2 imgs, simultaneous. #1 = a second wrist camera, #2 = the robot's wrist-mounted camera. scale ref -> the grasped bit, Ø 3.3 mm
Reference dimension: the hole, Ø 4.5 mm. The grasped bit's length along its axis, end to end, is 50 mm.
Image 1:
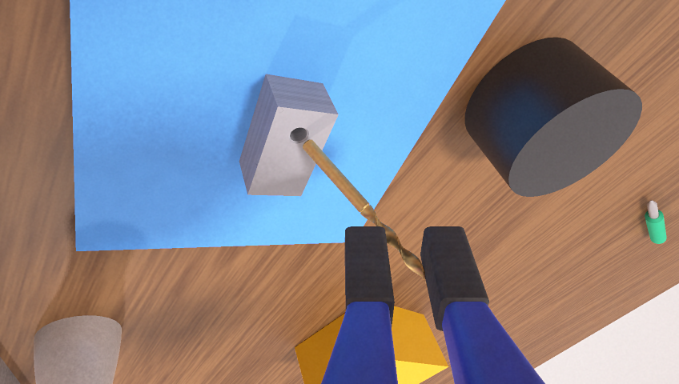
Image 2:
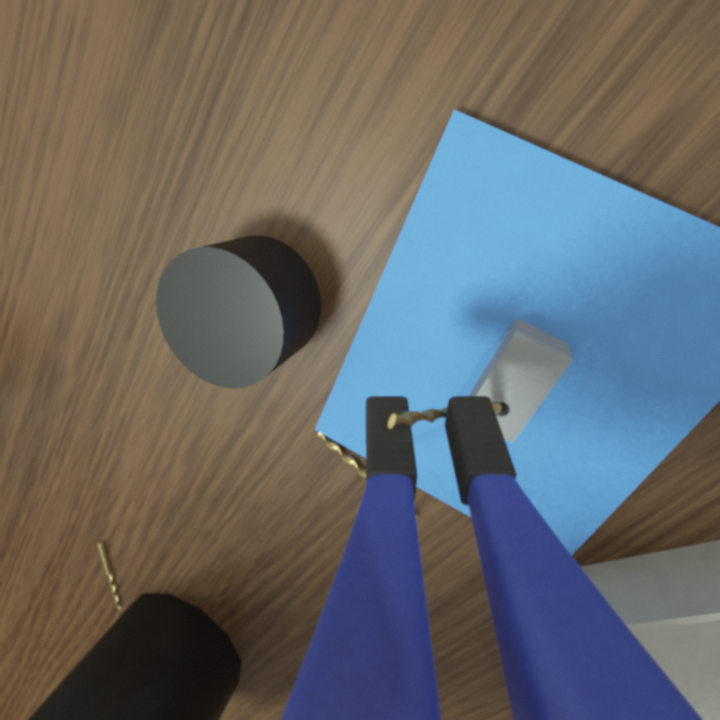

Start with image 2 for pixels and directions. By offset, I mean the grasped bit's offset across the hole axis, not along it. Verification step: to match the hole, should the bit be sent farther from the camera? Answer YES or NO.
YES
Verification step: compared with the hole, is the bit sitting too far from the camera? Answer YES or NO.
NO
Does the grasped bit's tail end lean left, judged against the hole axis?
yes
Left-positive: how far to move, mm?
-1.4 mm
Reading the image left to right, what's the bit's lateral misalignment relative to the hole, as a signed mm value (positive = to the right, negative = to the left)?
-1.4 mm
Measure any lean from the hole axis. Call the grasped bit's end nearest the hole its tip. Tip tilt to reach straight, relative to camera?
20° toward the camera.
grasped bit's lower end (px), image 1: (306, 143)
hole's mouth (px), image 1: (298, 135)
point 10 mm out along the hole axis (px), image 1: (309, 162)
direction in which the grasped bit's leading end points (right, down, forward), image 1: [-0.65, -0.73, 0.21]
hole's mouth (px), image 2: (501, 410)
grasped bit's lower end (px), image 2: (496, 407)
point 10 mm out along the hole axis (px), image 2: (499, 426)
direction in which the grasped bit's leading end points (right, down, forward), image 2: [0.65, 0.02, 0.76]
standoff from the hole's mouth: 1.8 mm
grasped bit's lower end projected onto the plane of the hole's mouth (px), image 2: (496, 404)
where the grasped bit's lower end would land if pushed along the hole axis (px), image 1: (304, 138)
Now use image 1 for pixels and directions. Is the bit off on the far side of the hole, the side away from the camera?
Yes
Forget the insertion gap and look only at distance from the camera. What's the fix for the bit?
Move it toward the camera.
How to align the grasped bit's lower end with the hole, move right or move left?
left
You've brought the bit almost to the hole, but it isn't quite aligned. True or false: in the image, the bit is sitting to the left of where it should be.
False
